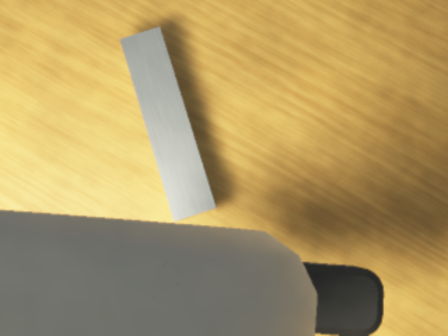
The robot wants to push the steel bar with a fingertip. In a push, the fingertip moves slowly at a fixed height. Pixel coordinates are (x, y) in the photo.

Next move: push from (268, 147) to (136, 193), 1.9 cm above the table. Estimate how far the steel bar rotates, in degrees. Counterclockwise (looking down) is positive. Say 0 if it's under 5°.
-42
